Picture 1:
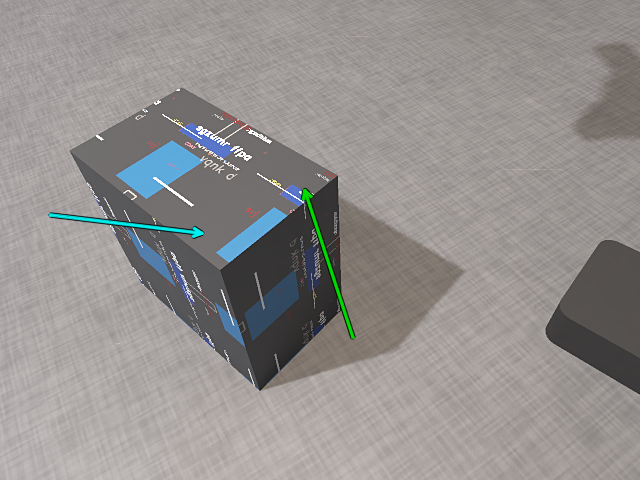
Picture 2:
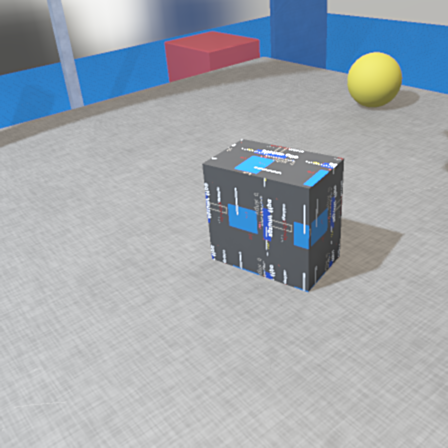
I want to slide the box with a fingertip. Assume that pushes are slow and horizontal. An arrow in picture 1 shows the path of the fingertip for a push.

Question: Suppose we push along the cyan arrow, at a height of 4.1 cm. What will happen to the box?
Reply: It slides along with almost no turn.

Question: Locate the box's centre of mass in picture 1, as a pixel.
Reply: (220, 238)
